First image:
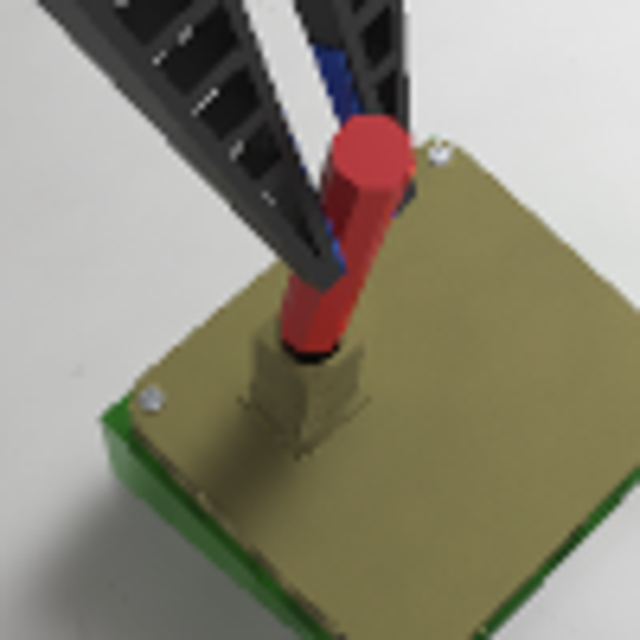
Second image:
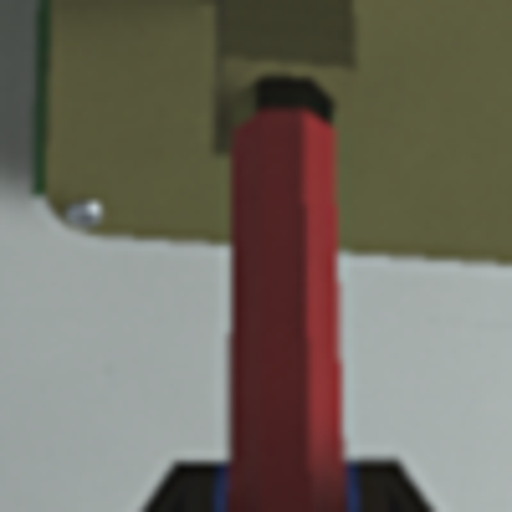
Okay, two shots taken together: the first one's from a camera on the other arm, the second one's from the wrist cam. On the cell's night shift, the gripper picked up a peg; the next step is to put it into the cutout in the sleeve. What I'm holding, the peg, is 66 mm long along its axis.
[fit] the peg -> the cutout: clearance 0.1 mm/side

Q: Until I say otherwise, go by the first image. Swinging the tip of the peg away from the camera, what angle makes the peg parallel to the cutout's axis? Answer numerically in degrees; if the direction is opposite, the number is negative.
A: -3

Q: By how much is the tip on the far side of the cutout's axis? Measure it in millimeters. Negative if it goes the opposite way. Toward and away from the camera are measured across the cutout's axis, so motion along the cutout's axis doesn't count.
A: 0

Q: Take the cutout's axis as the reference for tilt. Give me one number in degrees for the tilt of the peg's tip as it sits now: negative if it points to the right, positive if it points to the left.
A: +5°

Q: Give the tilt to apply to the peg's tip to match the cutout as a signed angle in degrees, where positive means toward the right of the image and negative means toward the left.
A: +5°
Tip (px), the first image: [311, 322]
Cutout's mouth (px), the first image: [310, 334]
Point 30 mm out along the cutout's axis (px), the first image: [319, 258]
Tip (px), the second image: [283, 143]
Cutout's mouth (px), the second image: [282, 112]
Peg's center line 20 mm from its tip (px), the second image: [284, 293]
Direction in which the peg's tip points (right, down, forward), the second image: [0.00, -0.75, 0.66]
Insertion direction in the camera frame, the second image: [0.00, -0.68, 0.73]
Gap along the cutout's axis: 5 mm
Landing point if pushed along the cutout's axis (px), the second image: [283, 112]
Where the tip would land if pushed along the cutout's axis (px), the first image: [310, 334]
